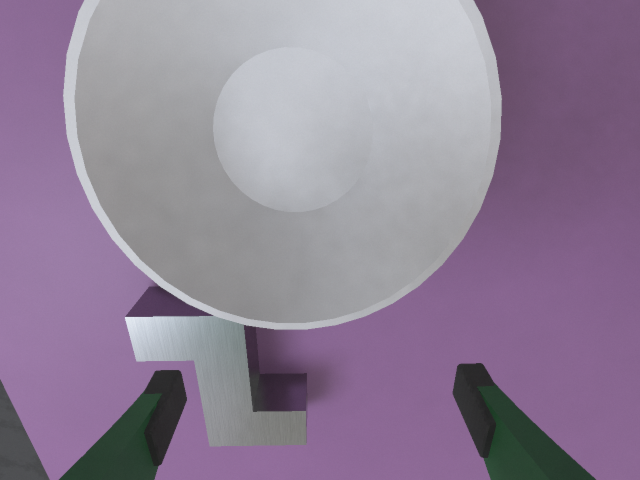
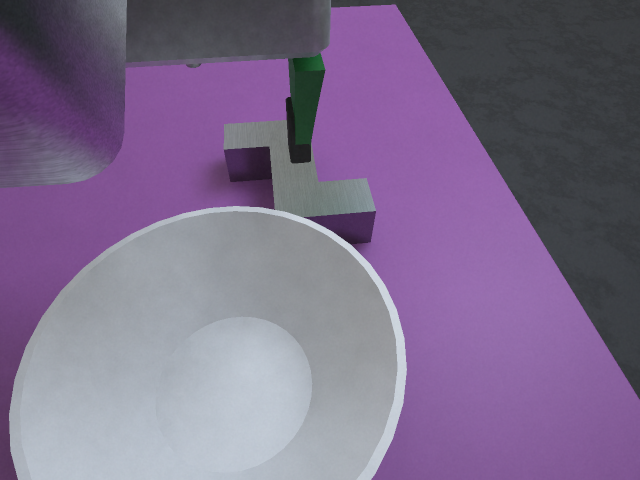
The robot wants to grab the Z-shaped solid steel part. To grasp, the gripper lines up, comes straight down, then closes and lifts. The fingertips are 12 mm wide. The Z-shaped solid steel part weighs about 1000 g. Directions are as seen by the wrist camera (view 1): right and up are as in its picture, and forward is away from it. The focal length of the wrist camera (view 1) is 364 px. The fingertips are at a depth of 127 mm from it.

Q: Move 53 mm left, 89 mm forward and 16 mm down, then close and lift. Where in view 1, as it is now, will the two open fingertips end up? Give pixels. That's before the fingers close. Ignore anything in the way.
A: (151, 352) and (309, 348)

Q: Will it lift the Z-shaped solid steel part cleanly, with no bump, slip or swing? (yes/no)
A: yes
